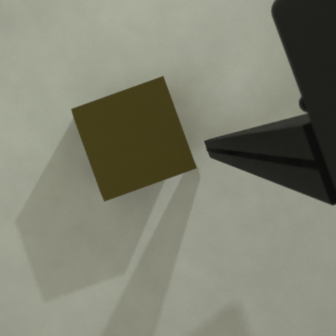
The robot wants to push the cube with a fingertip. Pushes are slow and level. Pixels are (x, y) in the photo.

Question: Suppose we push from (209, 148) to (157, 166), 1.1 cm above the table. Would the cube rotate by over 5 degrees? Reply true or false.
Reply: true
